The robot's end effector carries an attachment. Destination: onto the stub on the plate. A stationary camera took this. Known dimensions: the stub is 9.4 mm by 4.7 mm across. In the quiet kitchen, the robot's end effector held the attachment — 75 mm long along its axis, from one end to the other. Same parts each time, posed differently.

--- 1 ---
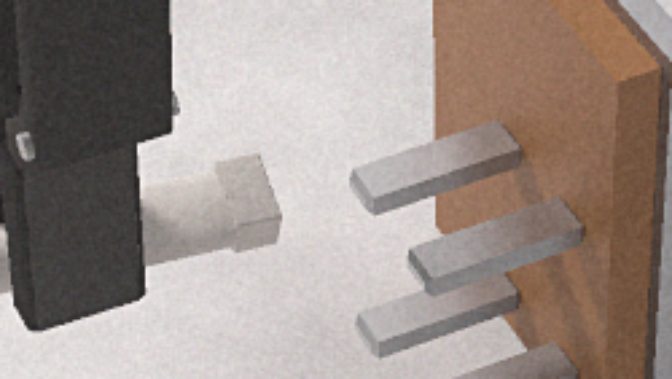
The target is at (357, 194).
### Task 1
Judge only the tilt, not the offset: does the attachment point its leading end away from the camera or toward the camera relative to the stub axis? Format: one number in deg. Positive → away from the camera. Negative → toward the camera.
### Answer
-2

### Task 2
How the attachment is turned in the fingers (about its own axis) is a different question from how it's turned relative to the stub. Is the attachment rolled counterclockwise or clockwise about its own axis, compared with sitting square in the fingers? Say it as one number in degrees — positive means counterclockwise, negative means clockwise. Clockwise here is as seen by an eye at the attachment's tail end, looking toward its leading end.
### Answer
-18

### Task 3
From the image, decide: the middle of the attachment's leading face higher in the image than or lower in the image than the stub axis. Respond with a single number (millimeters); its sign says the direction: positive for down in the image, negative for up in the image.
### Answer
-5

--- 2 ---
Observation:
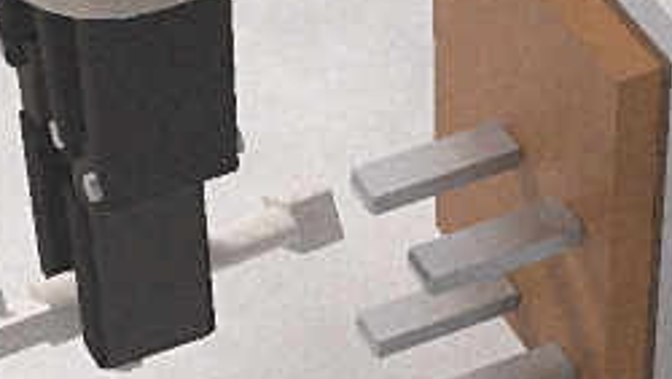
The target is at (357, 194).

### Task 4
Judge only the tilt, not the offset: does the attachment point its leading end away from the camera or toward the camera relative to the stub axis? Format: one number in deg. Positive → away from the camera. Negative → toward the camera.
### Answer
2

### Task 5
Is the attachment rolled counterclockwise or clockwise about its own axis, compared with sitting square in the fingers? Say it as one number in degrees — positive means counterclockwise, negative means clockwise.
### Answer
31

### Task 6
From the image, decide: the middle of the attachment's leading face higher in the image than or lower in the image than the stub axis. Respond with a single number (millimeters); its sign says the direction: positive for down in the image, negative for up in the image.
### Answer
1

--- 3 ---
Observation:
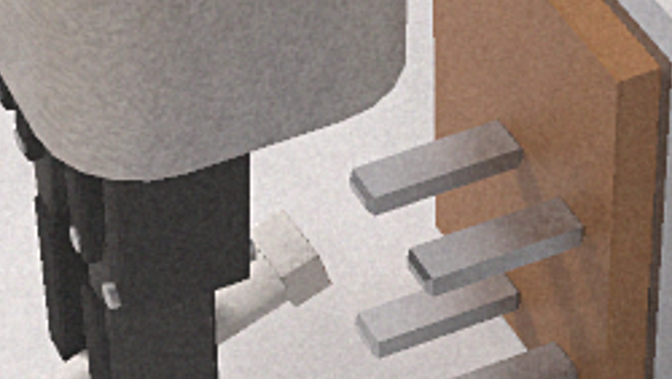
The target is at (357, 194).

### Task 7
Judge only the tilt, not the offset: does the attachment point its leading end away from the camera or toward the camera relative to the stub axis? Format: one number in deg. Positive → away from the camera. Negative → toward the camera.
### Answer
-9

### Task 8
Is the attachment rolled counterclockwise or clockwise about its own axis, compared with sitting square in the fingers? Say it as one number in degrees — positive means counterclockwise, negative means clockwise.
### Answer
-1

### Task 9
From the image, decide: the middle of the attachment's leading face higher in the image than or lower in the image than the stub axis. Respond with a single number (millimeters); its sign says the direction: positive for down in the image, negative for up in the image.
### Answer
6
